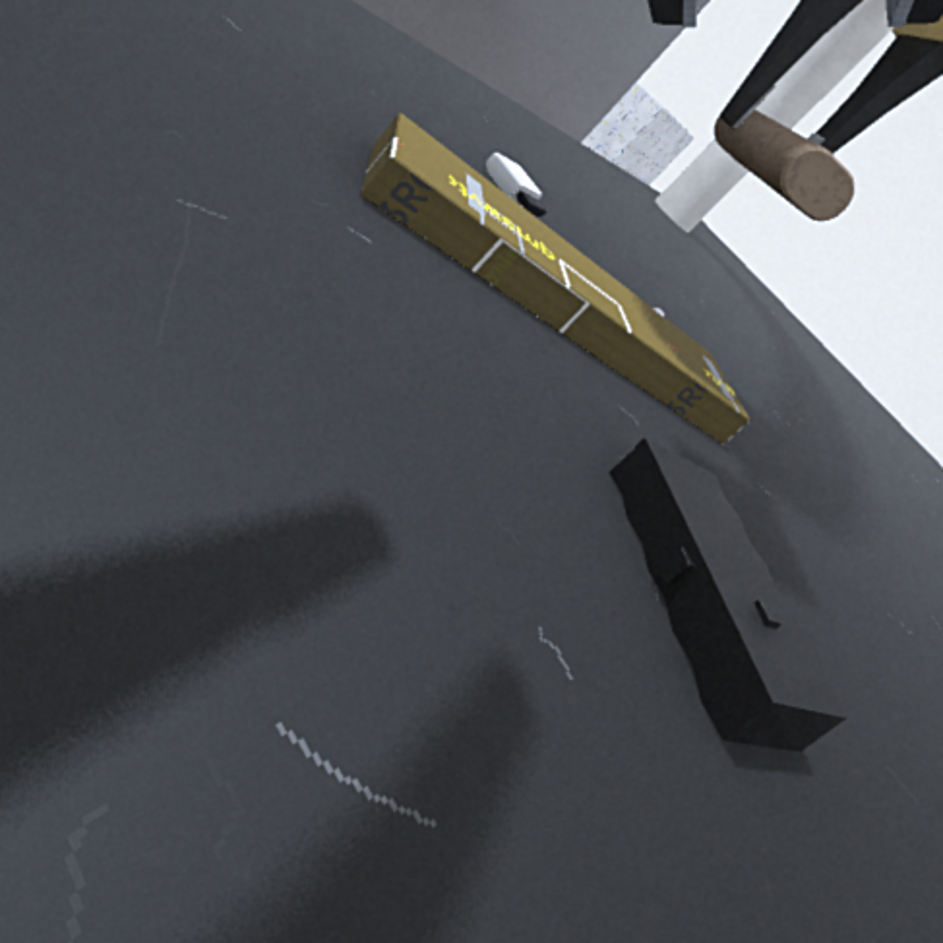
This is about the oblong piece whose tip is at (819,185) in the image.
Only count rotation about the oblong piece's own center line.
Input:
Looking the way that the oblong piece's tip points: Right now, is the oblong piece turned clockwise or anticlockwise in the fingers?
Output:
Clockwise
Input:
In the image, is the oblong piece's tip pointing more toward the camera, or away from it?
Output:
Toward
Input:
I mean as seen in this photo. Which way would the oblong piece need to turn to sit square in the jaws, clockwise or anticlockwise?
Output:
Clockwise
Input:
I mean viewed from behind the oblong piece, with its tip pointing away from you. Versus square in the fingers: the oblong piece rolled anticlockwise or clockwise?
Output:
Clockwise
